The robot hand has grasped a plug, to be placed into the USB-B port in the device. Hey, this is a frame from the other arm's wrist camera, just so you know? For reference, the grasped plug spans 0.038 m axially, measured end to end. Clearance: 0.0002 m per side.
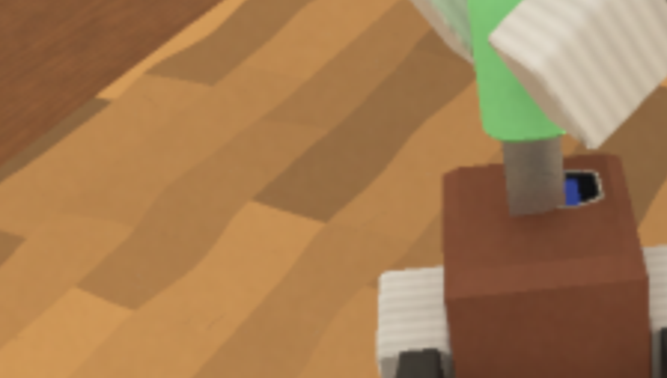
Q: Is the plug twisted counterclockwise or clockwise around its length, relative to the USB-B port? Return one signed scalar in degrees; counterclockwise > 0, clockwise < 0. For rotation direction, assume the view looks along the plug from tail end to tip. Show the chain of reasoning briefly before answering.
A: Across its tip, its midline runs from (508, 200) to (563, 194)
Matched to the USB-B port, that would run from (508, 200) to (563, 194)
So it's rolled about 0°
=> 0
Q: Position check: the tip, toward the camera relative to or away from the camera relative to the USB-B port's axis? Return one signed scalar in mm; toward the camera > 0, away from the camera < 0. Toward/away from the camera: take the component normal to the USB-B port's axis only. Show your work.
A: Tip at (535, 197), USB-B port at (569, 188)
Gap along the axis ≈ 2.3 mm
Pushed straight in, it lands at (537, 212)
Its miss has a component of 21.1 px toward the camera
Scale that way ≈ 4.18 px/mm
Offset = 21.1 / 4.18 = 5.0 mm
=> 5.0
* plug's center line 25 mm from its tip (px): (519, 17)
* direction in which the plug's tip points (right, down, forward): [0.07, 0.77, 0.64]
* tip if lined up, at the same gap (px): (568, 173)
